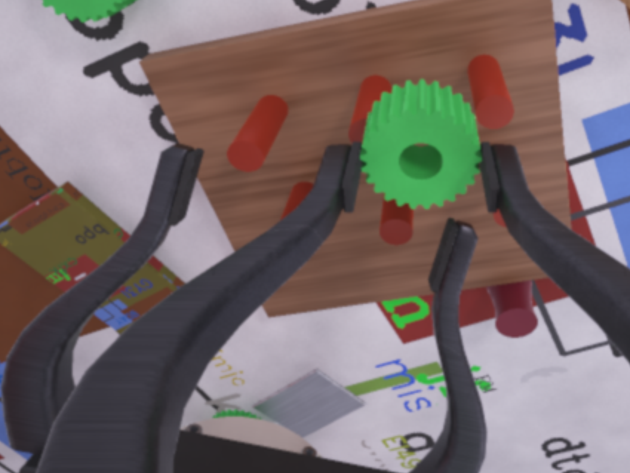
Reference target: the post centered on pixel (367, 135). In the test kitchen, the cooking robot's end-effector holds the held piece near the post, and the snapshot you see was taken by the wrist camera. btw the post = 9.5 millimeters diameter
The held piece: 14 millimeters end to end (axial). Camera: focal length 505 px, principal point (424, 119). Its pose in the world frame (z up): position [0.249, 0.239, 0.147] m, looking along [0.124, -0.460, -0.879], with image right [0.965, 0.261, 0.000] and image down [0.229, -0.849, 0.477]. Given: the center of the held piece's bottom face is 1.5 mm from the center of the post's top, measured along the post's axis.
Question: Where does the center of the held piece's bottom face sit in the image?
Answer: (421, 129)
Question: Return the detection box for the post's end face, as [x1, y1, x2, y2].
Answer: [348, 118, 385, 150]
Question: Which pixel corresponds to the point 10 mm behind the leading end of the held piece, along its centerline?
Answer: (421, 151)
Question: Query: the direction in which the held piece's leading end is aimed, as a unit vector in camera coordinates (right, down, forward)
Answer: [0.00, -0.50, 0.87]
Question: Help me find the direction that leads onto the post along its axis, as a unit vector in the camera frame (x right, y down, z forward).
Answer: [0.00, -0.48, 0.88]
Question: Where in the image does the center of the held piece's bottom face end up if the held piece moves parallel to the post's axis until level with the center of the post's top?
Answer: (421, 126)
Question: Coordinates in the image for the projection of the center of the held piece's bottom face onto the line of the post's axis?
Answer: (366, 138)
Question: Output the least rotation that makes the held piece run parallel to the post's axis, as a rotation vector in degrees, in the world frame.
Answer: [-1, 0, 0]
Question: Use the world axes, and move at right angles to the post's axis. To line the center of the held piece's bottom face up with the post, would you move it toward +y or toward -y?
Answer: -y
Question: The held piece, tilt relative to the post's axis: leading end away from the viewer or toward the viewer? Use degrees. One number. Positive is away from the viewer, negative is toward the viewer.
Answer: -1
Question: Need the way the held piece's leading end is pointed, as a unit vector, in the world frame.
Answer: [-0.01, 0.02, -1.00]
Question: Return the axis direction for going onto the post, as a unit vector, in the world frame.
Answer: [0.00, 0.00, -1.00]
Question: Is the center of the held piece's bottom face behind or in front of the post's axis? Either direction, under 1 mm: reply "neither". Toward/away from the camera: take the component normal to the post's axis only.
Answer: in front
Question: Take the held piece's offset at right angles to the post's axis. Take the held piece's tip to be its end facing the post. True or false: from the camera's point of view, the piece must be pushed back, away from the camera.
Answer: True
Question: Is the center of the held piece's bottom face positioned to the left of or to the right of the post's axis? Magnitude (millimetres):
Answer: 13.4 mm right
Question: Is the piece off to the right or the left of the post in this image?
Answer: The right
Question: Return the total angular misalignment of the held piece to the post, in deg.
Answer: 1
